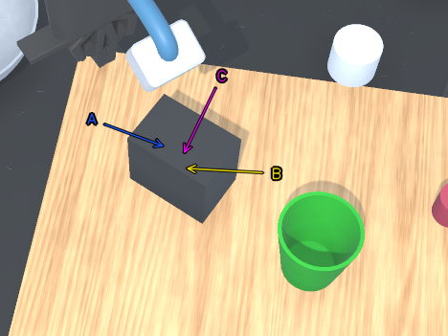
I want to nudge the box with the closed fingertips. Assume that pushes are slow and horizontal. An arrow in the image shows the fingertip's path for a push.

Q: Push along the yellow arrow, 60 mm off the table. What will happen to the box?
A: It slides, and turns clockwise by about 25° (seen from above).
